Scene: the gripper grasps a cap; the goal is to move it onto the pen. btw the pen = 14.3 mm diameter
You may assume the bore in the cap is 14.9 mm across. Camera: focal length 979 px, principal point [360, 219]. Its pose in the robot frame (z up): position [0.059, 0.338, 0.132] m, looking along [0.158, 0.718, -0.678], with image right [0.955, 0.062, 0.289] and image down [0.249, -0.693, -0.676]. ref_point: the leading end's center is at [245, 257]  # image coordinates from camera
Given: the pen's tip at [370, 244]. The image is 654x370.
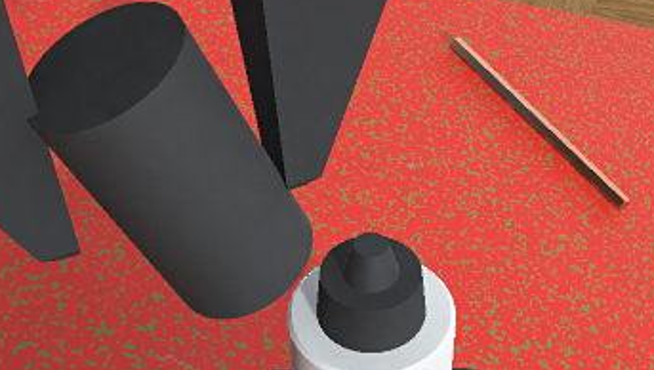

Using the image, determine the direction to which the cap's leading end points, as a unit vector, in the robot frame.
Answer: [0.59, 0.12, -0.80]
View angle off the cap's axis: 46 degrees
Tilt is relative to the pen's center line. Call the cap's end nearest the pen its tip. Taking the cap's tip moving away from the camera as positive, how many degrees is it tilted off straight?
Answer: 4°
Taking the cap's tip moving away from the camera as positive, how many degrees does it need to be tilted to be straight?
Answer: -4°
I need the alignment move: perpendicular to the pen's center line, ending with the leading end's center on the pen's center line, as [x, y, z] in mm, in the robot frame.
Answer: [13.2, 7.4, 4.2]
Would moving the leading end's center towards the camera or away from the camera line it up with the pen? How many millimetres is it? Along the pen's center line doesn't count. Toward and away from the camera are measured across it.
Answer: Away, 5.3 mm
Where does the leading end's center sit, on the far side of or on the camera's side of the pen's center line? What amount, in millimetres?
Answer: Camera's side, 5.3 mm
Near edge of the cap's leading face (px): [248, 316]
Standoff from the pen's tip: 4.6 mm
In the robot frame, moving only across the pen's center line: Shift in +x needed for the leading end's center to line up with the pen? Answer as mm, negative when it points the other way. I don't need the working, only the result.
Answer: 13.2
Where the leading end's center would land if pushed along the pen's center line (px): [249, 285]
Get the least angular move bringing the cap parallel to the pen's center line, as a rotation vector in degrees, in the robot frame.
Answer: [-7, 19, -2]
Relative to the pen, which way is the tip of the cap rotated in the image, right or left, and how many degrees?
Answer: Right, 20 degrees
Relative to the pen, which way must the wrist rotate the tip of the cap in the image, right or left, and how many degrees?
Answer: Left, 20 degrees
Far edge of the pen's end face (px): [369, 232]
